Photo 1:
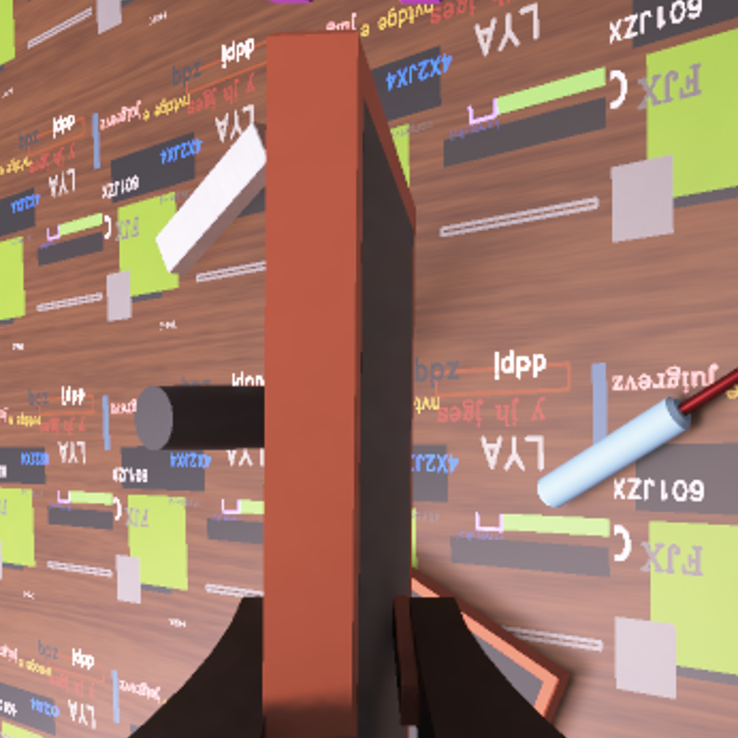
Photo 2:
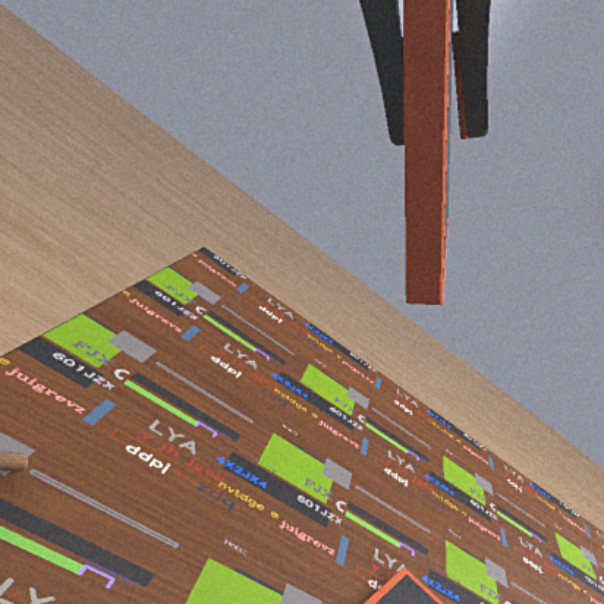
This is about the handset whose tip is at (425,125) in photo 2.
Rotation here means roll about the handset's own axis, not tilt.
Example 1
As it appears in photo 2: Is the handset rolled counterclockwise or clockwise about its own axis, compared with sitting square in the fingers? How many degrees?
8° clockwise
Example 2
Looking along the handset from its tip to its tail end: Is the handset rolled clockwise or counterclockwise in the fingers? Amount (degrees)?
8° clockwise
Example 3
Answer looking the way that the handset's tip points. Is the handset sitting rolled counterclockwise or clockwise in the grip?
Counterclockwise
